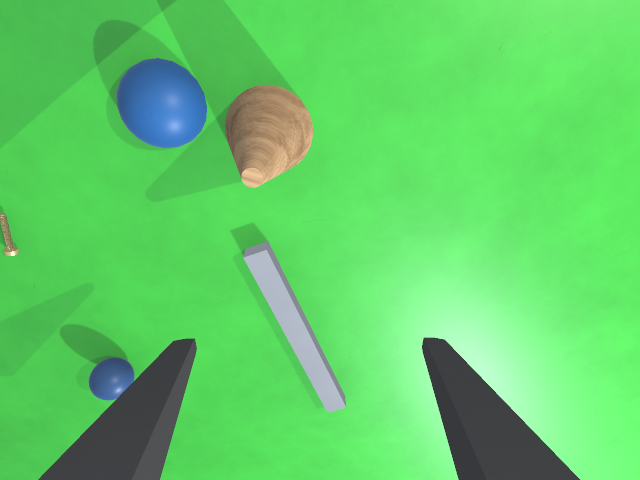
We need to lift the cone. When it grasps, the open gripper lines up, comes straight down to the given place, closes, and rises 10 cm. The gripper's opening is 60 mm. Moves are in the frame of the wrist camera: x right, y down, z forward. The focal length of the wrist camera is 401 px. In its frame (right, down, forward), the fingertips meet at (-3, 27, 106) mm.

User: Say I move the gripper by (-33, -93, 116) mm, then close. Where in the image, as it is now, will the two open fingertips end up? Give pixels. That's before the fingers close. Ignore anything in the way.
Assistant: (201, 120) and (309, 121)

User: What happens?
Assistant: The fingers miss it, and close on air.
